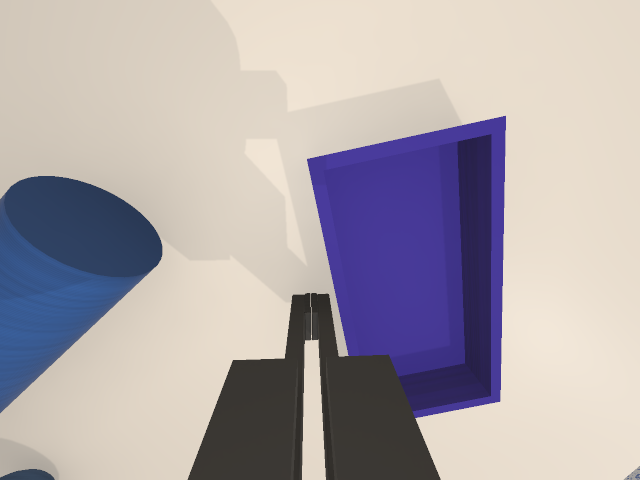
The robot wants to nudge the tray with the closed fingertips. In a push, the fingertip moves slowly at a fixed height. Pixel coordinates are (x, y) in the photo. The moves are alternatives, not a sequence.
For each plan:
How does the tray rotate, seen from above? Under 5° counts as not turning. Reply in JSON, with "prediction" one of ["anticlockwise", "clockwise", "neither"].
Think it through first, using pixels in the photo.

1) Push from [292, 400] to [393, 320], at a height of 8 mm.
Center of mass: [406, 284]
Looking along the push, its line passes 8 mm right of the center of mass.
Pushing on the right turns it counterclockwise.
Answer: {"prediction": "anticlockwise"}

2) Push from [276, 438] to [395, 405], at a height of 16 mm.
Center of mass: [406, 284]
Looking along the push, its line passes 49 mm right of the center of mass.
Pushing on the right turns it counterclockwise.
Answer: {"prediction": "anticlockwise"}

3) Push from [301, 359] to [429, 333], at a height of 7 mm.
Center of mass: [406, 284]
Looking along the push, its line passes 25 mm right of the center of mass.
Pushing on the right turns it counterclockwise.
Answer: {"prediction": "anticlockwise"}
